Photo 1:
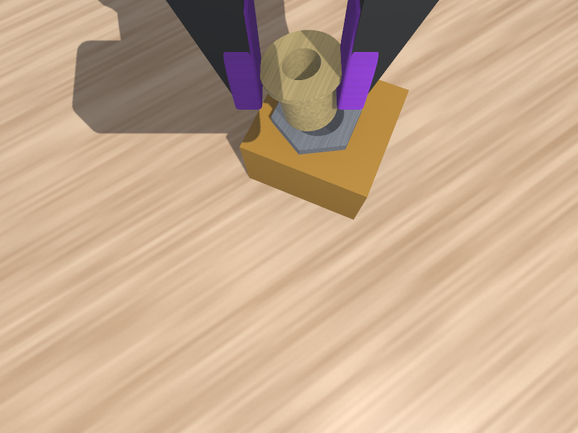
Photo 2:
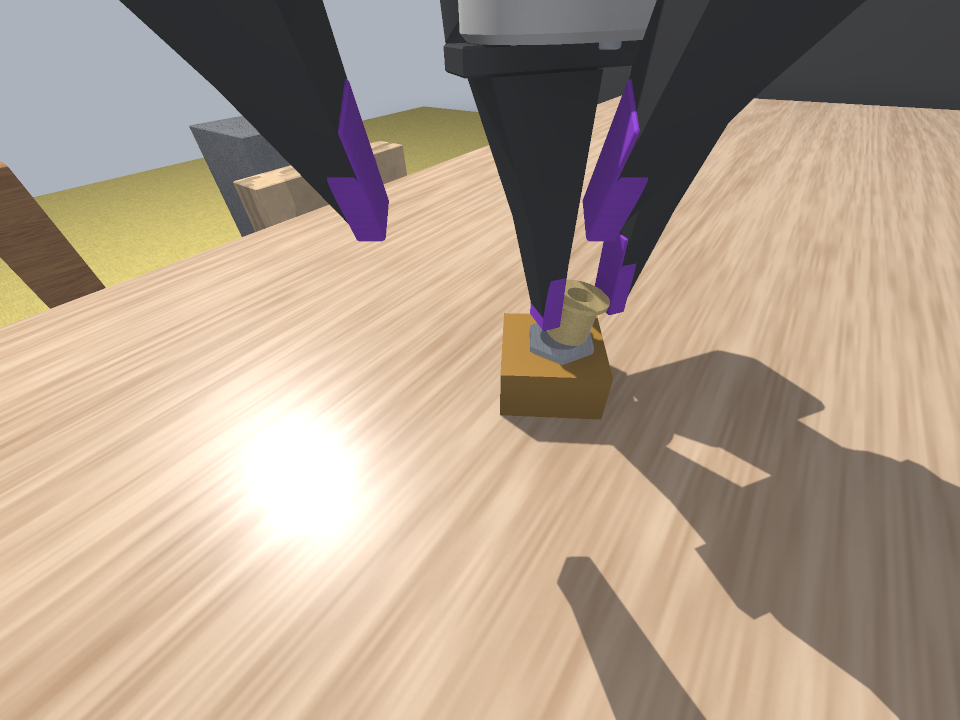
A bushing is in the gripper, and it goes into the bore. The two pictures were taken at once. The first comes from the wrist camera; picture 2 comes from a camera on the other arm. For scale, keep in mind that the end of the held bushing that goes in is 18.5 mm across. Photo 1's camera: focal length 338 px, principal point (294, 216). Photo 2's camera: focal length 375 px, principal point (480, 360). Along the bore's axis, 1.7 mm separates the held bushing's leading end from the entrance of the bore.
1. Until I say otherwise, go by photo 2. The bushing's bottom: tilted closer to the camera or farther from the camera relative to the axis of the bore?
closer

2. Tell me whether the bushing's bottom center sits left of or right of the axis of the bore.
right

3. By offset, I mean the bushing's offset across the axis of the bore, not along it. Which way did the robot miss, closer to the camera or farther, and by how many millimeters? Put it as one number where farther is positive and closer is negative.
+0.9 mm

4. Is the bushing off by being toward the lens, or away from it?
Away from the lens, 0.9 mm.
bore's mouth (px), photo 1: (317, 112)
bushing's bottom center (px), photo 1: (310, 107)
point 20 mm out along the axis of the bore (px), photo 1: (321, 71)
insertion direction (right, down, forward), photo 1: [0.00, 0.29, 0.96]
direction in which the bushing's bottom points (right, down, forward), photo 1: [0.17, 0.32, 0.93]
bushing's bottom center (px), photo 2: (566, 333)
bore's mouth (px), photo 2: (560, 336)
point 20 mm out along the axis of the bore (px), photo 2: (566, 299)
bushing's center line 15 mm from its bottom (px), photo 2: (576, 305)
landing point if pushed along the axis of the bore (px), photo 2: (566, 335)
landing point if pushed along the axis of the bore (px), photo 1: (309, 110)
